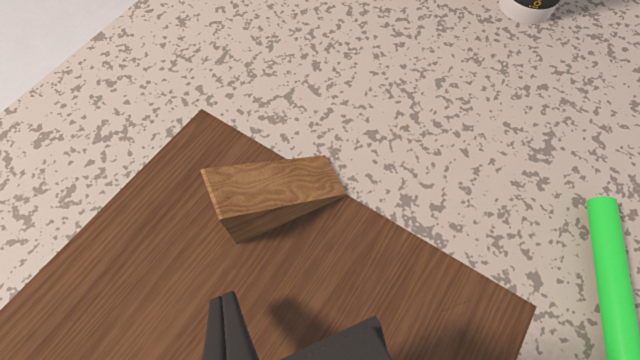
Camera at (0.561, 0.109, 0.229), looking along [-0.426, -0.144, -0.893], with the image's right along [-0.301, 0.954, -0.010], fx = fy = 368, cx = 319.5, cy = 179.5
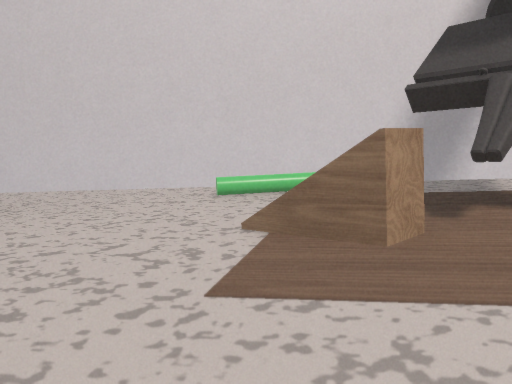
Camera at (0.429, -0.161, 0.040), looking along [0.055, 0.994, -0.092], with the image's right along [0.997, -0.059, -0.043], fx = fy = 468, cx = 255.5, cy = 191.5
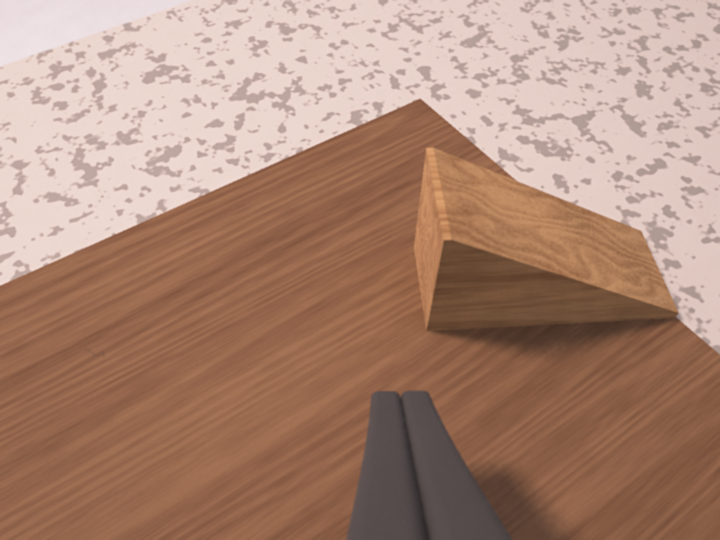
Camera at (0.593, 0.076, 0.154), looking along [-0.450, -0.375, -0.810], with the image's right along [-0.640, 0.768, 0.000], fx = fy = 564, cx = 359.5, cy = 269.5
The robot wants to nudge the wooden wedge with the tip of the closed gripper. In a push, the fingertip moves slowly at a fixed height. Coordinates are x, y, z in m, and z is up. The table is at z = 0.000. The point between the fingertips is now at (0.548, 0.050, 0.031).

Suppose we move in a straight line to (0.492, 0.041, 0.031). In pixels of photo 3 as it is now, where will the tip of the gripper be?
(495, 239)

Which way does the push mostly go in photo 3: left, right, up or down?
up

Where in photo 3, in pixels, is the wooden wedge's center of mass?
(514, 254)

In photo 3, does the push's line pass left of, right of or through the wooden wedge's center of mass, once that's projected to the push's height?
Left of it

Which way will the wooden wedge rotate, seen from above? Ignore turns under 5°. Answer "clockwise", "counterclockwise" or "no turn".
clockwise
